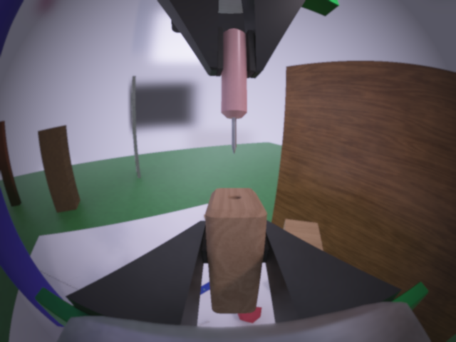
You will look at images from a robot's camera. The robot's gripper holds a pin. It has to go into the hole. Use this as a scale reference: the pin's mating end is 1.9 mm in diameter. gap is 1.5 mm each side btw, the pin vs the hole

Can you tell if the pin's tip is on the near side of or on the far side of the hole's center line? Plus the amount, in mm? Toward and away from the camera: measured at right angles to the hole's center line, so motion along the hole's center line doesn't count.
0 mm
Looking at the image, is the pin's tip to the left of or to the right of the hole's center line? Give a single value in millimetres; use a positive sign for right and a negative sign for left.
0
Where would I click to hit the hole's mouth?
[234, 197]
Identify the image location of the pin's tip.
[233, 153]
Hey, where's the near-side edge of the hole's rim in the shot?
[234, 198]
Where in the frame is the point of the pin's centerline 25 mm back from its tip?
[234, 88]
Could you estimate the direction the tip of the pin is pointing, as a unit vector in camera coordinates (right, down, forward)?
[0.00, 0.99, 0.14]
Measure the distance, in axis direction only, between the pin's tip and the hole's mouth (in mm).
17 mm
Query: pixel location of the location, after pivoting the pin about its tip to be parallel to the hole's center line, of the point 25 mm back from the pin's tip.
[233, 88]
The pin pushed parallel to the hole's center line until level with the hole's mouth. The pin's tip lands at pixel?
[233, 197]
